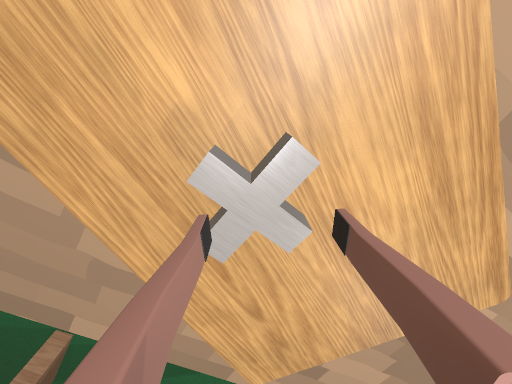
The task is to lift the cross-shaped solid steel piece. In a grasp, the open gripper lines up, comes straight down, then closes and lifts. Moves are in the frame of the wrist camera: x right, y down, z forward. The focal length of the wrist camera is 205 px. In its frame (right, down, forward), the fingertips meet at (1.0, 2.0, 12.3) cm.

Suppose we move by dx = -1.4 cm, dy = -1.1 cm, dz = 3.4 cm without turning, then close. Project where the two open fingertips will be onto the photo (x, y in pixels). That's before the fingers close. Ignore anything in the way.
(201, 206) and (298, 202)

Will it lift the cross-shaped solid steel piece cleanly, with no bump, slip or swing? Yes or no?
Yes

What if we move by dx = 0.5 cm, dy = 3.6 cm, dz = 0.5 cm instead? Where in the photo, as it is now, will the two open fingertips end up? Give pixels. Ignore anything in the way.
(220, 283) and (338, 278)

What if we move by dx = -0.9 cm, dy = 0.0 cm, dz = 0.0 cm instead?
(194, 228) and (317, 222)

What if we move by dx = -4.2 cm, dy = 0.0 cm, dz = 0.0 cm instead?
(140, 228) and (263, 222)

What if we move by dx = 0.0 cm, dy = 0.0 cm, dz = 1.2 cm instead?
(214, 224) and (326, 219)
